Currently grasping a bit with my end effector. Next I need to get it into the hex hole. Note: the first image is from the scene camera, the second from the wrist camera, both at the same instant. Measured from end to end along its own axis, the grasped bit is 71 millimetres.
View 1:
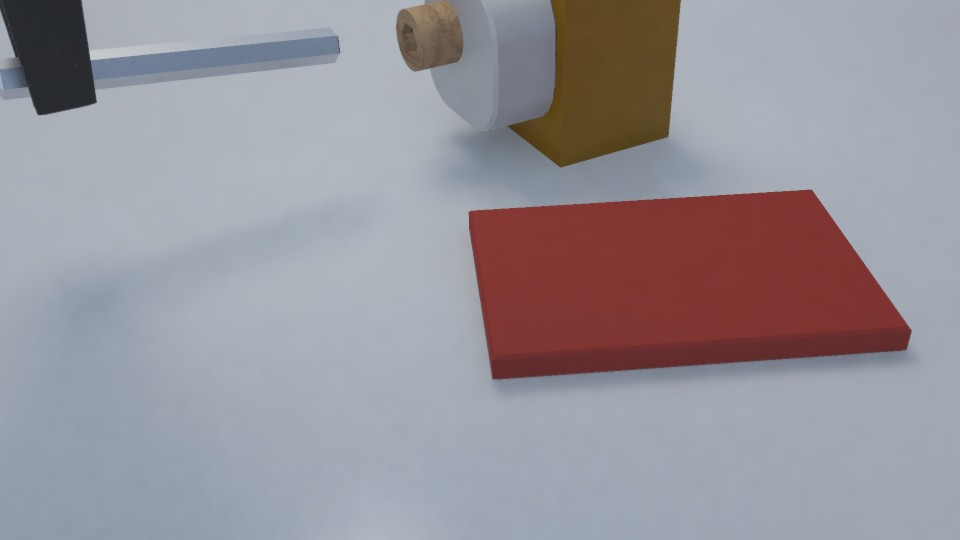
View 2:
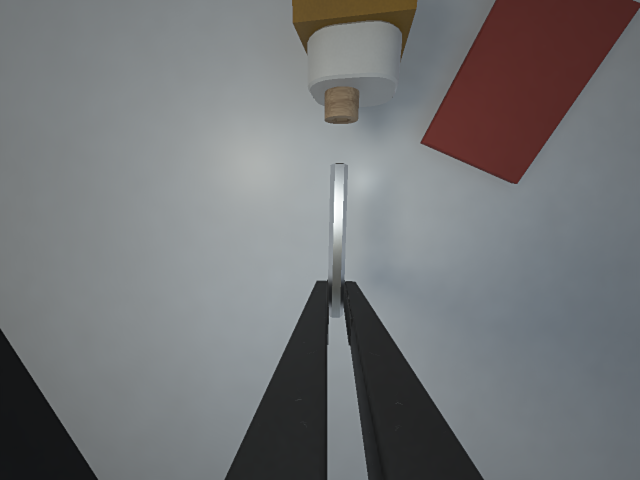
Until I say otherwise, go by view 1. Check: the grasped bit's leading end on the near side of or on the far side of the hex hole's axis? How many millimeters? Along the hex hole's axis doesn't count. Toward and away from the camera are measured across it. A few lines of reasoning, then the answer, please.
View 1: tip at (334, 45), hex hole at (409, 40)
View 2: tip at (339, 164), hex hole at (341, 120)
Let g be the gap along the axis, d the offset away from view 1's camera, and s the offset downward in view 1
s ≈ -2.6 mm
In view 1 it looks 16.8 mm out along the axis: 0.93 g + 0.38 d = 16.8
In view 2 it looks -0.2 mm across the axis (right is positive): -0.87 d + 0.49 s = -0.2
Solving: g = 18.6 mm, d = -1.2 mm
=> near side, 1.2 mm
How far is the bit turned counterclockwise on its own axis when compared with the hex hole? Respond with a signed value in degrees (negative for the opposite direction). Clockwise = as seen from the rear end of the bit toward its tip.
-9
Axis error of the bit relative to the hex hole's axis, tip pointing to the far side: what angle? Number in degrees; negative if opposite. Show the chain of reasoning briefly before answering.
Tip at (334, 45)
50 mm back along its center line: (108, 68)
If it were straight, that would be at (112, 92)
The difference has a component of 1.7 px to the near side
At about 0.58 px/mm, that's 1.7 / 0.58 = 2.9 mm
Its rear end leans asin(2.9 / 50) = 3° that way, so its tip points to the far side
=> 3
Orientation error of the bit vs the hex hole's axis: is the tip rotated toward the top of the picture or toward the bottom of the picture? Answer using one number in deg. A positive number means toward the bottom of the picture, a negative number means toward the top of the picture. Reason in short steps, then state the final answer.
Tip at (334, 45)
50 mm back along its center line: (108, 68)
If it were straight, that would be at (112, 92)
The difference has a component of 24.0 px toward the top of the picture
At about 4.97 px/mm, that's 24.0 / 4.97 = 4.8 mm
Its rear end leans asin(4.8 / 50) = 6° that way, so its tip points toward the bottom of the picture
=> 6
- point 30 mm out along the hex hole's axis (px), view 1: (288, 66)
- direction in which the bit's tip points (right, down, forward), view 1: [0.87, -0.19, 0.45]
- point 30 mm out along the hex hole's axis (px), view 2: (339, 190)
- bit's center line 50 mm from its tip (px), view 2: (336, 272)
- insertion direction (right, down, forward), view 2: [0.01, -0.97, -0.25]
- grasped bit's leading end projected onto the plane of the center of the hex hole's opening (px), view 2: (340, 118)
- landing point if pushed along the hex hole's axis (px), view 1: (408, 29)
